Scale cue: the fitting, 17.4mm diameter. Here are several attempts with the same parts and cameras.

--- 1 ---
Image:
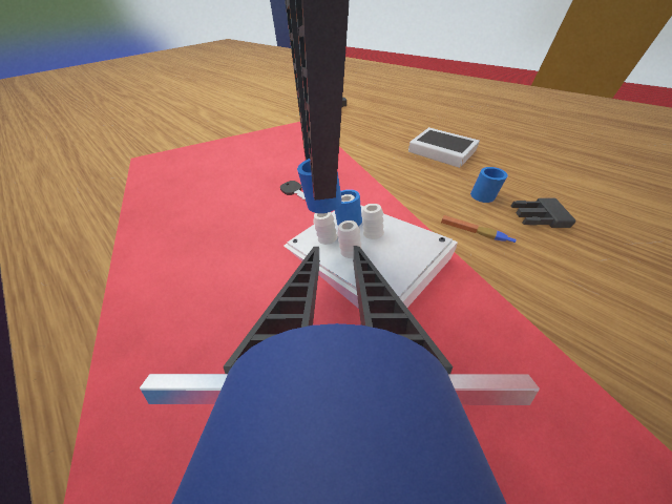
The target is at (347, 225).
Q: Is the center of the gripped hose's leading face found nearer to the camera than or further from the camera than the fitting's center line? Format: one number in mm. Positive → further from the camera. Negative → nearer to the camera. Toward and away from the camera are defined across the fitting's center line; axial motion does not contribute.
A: -2.9

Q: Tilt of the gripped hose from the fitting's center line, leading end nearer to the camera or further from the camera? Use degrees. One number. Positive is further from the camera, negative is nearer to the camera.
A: +3.7

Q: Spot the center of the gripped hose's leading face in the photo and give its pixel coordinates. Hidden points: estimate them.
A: (324, 203)

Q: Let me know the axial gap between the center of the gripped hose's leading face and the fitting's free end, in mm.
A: 23.6 mm

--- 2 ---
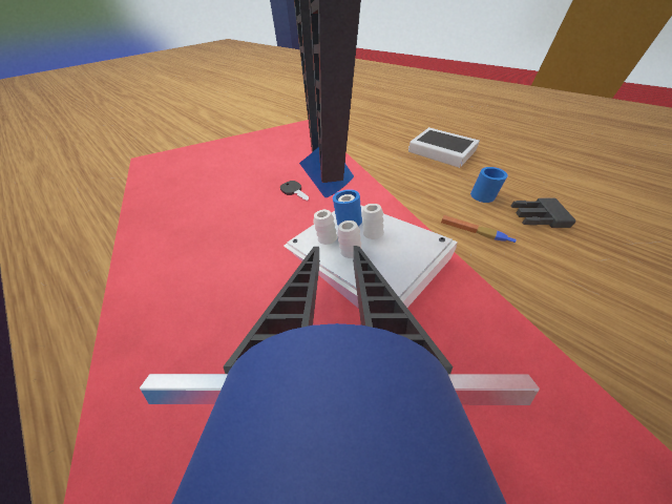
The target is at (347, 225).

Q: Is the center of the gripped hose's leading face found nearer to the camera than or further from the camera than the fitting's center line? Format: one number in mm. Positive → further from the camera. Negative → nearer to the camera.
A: -0.2

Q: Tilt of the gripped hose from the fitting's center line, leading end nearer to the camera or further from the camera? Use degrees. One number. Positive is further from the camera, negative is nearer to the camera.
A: -16.6

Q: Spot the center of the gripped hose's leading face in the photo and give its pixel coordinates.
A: (339, 187)

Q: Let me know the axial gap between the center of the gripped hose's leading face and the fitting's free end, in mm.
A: 31.7 mm
